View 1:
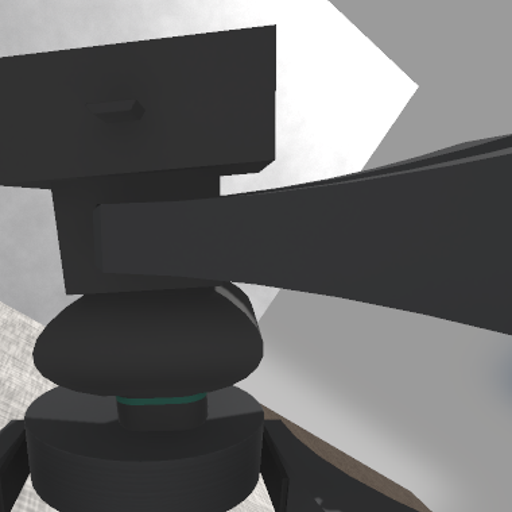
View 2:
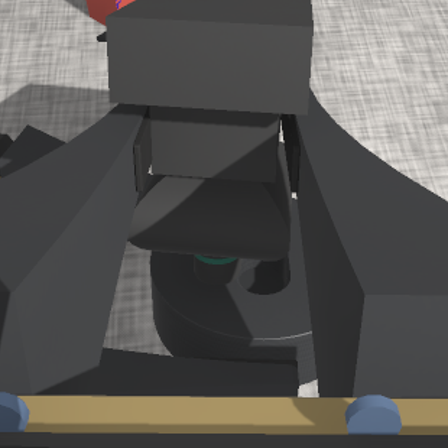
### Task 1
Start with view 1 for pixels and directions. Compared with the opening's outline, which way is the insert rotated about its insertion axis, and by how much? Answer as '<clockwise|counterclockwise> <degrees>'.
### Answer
clockwise 6

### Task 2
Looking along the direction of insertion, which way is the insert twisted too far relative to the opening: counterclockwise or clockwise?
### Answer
clockwise

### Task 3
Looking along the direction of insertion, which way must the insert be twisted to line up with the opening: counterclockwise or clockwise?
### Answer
counterclockwise

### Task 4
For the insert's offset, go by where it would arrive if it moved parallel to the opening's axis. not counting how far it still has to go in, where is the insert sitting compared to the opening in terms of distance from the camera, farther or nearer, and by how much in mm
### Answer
nearer, 11 mm

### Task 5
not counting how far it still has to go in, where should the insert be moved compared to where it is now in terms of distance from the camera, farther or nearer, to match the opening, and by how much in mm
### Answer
farther, 11 mm

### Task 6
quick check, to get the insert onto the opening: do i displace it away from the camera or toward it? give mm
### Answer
away from the camera, 11 mm

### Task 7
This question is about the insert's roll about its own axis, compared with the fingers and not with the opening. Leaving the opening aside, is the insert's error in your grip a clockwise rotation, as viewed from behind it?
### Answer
Yes

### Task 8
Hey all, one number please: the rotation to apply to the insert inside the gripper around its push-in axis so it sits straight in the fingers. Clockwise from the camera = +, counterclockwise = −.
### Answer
-6°

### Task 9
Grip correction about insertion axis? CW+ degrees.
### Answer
-6°

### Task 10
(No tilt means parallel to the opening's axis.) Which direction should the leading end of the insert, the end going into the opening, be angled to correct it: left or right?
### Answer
left

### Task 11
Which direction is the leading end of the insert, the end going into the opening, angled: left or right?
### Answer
right
